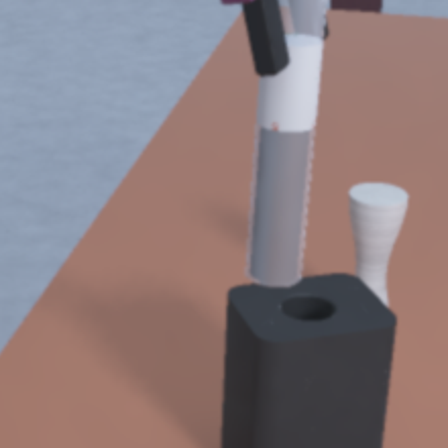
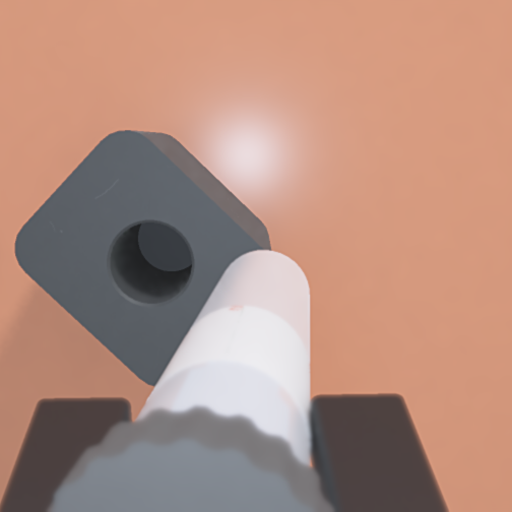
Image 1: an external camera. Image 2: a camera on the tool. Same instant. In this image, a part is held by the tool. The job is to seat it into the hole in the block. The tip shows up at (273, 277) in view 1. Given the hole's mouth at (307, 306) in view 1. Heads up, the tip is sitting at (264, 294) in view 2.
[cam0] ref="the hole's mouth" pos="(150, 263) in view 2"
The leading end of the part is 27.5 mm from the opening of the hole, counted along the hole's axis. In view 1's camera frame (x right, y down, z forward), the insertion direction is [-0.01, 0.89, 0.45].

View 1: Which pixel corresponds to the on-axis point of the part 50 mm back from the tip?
(282, 158)

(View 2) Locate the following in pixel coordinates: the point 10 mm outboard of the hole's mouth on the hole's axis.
(145, 269)

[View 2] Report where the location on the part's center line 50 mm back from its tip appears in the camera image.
(249, 348)

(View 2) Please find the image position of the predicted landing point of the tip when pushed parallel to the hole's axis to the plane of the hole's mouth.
(262, 275)

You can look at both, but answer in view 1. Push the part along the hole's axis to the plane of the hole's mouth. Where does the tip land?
(269, 336)

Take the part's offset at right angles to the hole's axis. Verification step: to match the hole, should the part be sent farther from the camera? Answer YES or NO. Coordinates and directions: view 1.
YES

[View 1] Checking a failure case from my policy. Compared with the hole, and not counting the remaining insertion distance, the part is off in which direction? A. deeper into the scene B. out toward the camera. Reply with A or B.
B

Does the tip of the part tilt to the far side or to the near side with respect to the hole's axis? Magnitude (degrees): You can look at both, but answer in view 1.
Near side, 4.0 degrees

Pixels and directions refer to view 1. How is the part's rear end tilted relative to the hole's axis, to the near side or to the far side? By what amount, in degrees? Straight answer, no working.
Far side, 4.0 degrees
